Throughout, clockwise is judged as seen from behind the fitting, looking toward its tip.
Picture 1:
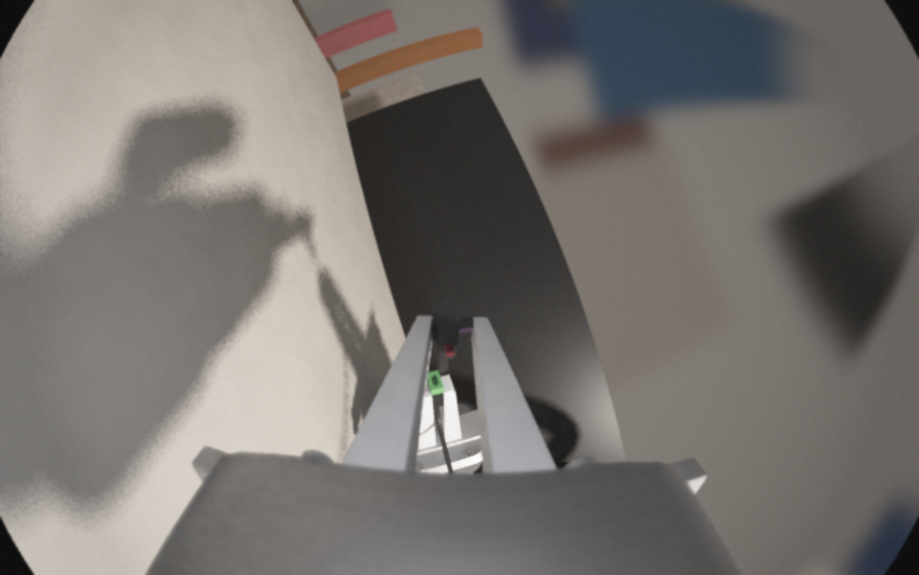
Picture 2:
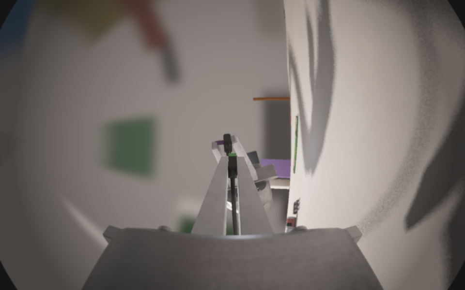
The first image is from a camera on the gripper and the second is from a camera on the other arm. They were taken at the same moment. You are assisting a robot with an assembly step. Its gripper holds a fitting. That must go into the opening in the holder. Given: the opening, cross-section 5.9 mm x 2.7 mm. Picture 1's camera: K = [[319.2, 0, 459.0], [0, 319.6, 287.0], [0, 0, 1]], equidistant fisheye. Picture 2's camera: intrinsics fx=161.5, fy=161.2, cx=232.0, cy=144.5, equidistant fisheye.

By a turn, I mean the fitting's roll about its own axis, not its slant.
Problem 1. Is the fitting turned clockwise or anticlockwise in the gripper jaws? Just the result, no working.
anticlockwise
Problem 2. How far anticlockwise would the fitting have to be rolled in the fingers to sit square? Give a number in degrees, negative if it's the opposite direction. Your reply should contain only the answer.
-15
